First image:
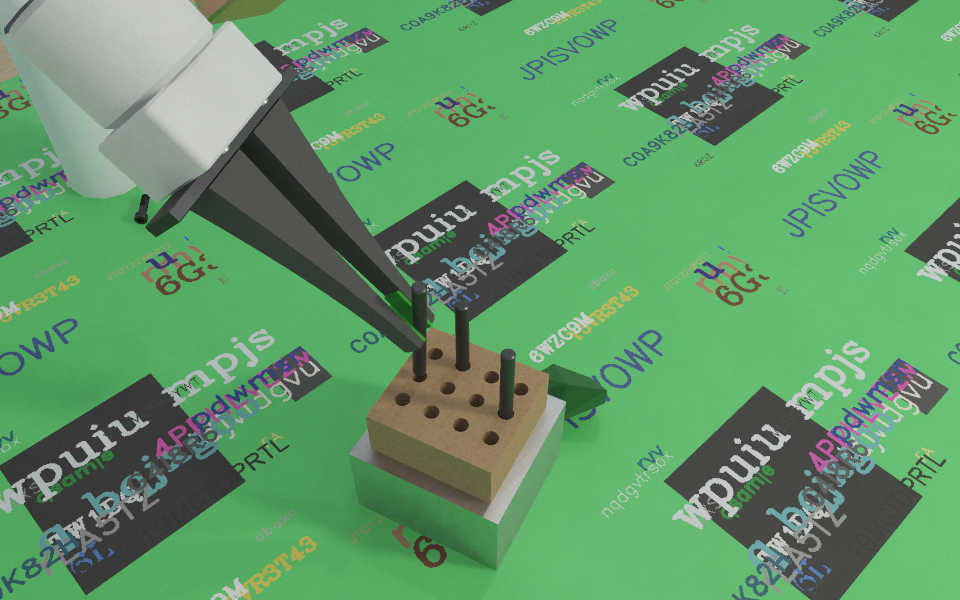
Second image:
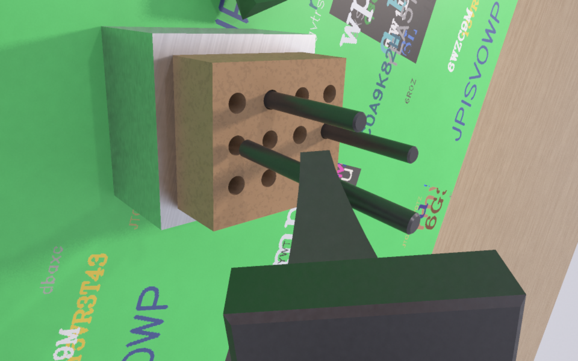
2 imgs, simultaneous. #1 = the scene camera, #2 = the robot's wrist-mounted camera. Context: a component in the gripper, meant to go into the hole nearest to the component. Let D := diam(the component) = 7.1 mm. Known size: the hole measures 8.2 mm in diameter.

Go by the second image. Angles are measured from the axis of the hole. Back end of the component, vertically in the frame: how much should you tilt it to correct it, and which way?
2°, up

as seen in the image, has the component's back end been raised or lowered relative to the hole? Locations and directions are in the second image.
it's been lowered.

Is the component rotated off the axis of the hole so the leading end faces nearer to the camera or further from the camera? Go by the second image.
Nearer

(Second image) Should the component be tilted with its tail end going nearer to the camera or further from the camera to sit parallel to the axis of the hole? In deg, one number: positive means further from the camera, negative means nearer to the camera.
-8
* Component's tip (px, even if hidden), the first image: (419, 370)
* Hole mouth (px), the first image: (419, 376)
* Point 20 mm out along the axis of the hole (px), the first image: (417, 352)
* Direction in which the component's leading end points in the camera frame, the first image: [-0.05, 0.56, 0.82]
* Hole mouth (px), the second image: (236, 145)
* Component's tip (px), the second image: (244, 147)
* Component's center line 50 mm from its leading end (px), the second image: (346, 193)
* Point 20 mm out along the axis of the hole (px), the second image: (268, 157)
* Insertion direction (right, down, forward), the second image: [-0.65, -0.28, 0.70]
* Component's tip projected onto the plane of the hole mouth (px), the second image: (237, 145)
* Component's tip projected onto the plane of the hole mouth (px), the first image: (419, 376)
